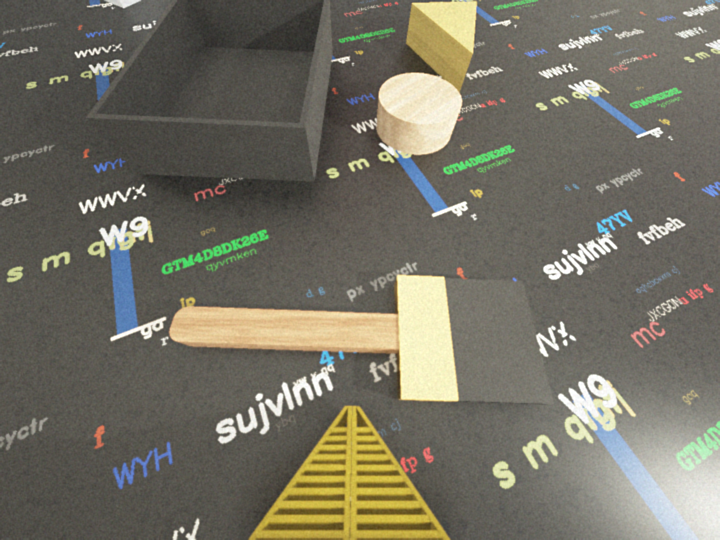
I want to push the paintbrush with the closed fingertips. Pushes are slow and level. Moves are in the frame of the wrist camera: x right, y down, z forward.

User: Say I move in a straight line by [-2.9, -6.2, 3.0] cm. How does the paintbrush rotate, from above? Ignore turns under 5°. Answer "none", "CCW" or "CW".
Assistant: CW

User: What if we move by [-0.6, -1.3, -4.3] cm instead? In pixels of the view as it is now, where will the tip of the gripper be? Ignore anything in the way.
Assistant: [328, 442]

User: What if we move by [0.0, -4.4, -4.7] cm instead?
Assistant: [347, 347]

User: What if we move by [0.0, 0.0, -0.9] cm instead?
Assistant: [351, 424]

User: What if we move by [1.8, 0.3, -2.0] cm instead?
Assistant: [396, 448]
